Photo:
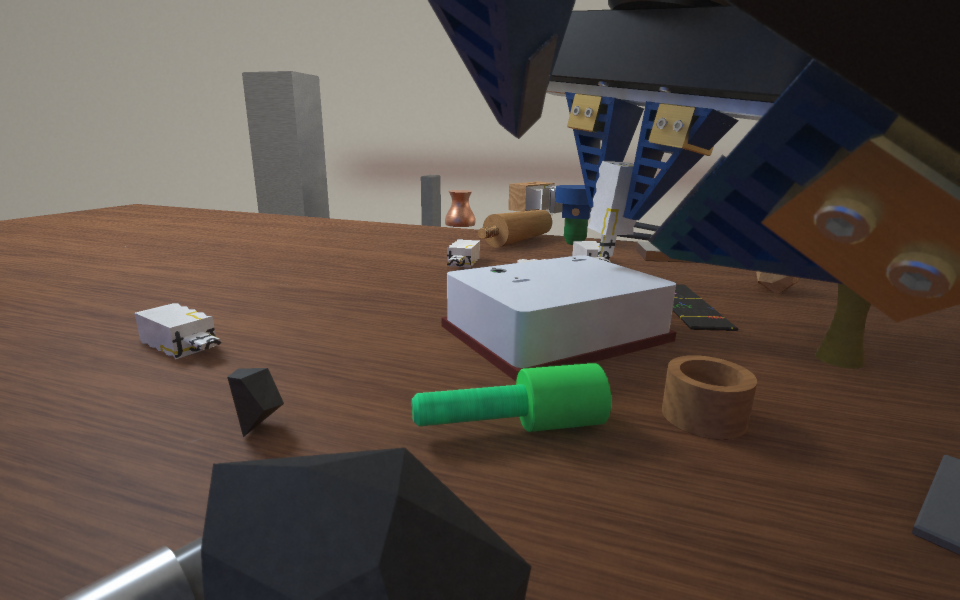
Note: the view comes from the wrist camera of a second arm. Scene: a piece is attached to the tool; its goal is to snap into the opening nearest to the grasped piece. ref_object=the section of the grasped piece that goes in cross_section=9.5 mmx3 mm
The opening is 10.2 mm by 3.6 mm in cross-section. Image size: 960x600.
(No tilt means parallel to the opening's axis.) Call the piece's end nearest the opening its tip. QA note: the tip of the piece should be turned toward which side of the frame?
Right
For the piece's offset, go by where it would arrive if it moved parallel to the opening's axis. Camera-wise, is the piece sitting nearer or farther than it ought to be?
nearer
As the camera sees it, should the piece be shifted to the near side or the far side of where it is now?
the far side
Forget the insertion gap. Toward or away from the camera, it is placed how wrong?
Too much toward the camera
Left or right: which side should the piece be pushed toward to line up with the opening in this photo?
left
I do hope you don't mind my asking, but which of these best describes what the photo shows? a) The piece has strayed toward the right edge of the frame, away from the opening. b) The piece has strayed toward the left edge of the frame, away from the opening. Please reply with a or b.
a
